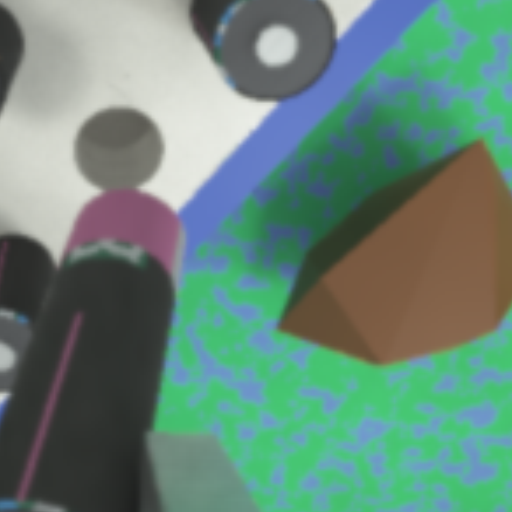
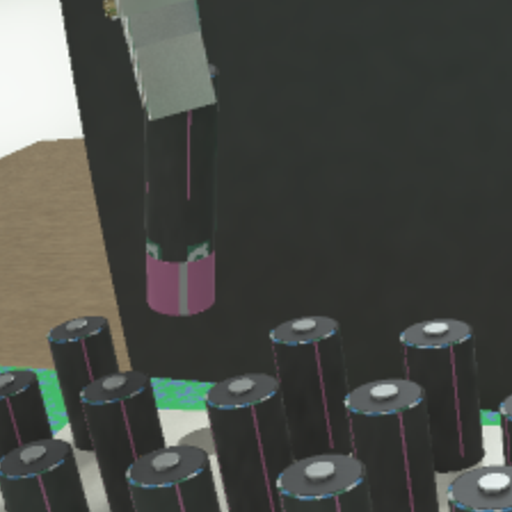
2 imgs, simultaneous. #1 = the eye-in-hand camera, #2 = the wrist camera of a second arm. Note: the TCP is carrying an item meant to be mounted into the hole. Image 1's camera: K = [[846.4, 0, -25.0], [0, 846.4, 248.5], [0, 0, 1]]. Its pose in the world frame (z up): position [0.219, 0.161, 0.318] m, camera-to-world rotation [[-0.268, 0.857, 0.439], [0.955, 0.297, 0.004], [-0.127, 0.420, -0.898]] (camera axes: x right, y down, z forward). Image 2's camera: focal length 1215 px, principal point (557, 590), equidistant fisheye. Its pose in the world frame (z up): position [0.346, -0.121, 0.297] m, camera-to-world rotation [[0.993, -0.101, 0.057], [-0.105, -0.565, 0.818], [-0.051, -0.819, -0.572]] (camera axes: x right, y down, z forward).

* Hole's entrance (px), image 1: (118, 150)
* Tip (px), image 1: (128, 236)
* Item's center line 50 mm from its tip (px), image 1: (67, 459)
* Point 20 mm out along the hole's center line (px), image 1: (120, 184)
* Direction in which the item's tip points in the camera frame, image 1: [0.29, -0.53, 0.80]
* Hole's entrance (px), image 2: (208, 440)
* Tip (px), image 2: (181, 300)
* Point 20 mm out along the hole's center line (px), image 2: (194, 377)
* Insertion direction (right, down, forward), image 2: [0.05, 0.82, 0.57]
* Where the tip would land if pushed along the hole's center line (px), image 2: (209, 439)
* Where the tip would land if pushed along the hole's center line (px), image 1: (121, 153)

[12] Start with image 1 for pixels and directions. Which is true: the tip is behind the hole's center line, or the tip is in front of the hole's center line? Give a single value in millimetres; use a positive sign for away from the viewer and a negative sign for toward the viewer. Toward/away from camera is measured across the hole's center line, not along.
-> 0.7

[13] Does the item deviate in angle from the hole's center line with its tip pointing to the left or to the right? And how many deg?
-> Right, 11 degrees

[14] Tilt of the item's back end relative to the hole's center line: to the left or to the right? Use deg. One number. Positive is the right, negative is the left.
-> -11

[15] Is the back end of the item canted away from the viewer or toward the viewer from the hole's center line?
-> Away

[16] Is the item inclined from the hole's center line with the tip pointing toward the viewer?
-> Yes
